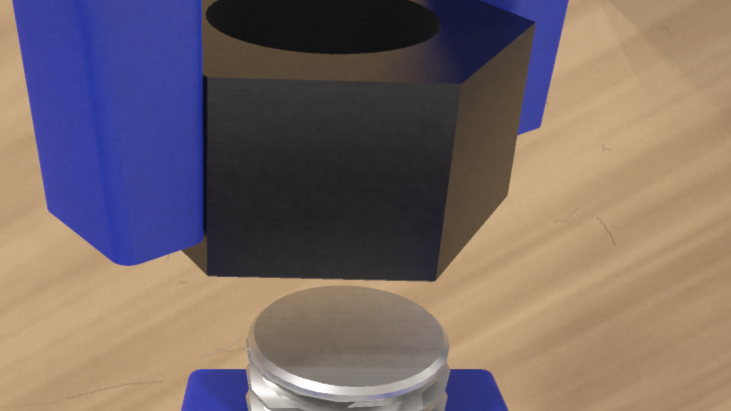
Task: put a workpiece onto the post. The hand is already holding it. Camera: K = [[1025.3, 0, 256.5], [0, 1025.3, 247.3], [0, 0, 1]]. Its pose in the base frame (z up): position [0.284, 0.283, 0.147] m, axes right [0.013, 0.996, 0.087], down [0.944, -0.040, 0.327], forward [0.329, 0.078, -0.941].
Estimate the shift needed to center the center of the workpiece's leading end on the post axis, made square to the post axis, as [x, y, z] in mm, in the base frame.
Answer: [0.9, 3.7, 6.2]

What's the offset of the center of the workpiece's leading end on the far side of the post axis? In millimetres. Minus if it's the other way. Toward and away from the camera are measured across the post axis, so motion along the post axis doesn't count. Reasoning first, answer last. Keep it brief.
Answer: Leading end at (312, 193), post at (348, 332)
Gap along the axis ≈ 14.8 mm
Pushed straight on, it lands at (308, 305)
Its miss has a component of 24.6 px farther from the camera
Scale that way ≈ 4.44 px/mm
Offset = 24.6 / 4.44 = 5.5 mm
Answer: +5.5

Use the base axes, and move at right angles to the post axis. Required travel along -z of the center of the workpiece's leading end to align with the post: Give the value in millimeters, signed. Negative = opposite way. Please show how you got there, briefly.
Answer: Move right ≈ 4.7 mm, along [0.02, 0.99, 0.17]
Move farther from the camera ≈ -5.5 mm, along [-0.14, 0.17, -0.98]
z: 4.7 × 0.17 + -5.5 × -0.98 = 6.2 mm
Answer: -6.2

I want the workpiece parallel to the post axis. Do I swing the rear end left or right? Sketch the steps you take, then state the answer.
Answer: Leading end at (312, 193)
20 mm back along its center line: (322, 20)
If it were straight, that would be at (316, 18)
The difference has a component of 5.7 px right
At about 9.62 px/mm, that's 5.7 / 9.62 = 0.6 mm
Its rear end leans asin(0.6 / 20) = 2° that way, so its leading end points left
Answer: Left

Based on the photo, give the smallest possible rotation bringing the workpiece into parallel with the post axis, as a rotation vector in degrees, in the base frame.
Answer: [0, -2, 1]

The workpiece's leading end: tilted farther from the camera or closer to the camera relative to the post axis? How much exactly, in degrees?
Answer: 2° farther

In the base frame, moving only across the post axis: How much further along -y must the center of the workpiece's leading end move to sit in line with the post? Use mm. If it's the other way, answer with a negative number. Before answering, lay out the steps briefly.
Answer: Move right ≈ 4.7 mm, along [0.02, 0.99, 0.17]
Move farther from the camera ≈ -5.5 mm, along [-0.14, 0.17, -0.98]
y: 4.7 × 0.99 + -5.5 × 0.17 = 3.7 mm
Answer: -3.7

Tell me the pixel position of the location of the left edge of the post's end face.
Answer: (254, 327)

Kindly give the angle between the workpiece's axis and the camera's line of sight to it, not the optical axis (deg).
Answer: 64

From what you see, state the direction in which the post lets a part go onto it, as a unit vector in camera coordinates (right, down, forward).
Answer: [0.00, 0.89, 0.46]
